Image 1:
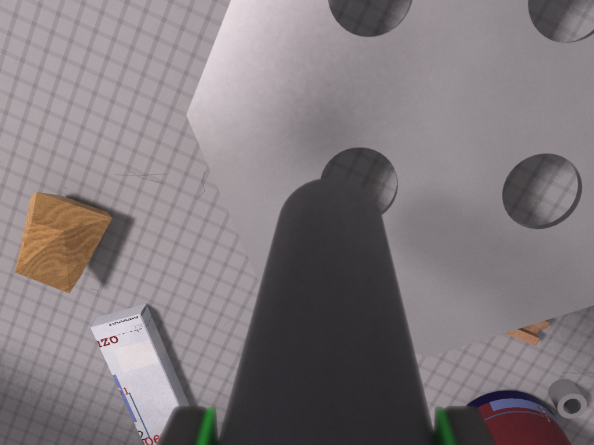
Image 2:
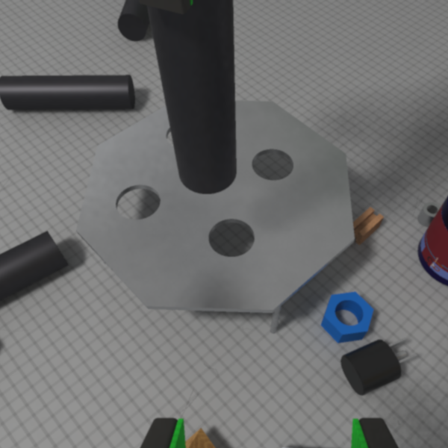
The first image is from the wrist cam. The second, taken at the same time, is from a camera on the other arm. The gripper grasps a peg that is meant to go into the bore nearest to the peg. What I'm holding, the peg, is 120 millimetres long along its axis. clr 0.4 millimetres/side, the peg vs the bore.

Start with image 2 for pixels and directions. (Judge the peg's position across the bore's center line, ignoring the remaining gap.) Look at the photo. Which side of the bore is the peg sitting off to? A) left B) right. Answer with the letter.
A
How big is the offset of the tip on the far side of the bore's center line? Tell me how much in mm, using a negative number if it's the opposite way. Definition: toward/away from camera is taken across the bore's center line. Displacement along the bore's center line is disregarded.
-8.6
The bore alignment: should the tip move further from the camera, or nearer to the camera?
Further
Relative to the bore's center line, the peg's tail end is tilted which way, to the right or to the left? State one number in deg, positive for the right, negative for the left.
-0.5
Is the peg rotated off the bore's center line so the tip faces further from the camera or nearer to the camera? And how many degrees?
1.3° further
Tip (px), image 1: [330, 229]
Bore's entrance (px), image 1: [358, 185]
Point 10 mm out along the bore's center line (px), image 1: [360, 192]
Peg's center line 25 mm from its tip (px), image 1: [329, 261]
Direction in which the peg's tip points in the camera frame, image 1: [0.05, -0.31, 0.95]
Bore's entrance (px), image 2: [231, 237]
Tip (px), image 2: [207, 171]
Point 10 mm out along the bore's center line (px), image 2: [231, 228]
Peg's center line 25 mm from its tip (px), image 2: [204, 135]
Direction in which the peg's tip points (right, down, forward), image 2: [-0.01, 0.46, 0.89]
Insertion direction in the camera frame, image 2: [-0.02, 0.48, 0.88]
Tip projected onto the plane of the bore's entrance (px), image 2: [214, 249]
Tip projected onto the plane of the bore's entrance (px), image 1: [326, 169]
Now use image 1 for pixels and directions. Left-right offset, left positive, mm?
13.0 mm
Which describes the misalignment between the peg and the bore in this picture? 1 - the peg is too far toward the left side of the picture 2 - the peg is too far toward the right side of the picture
1
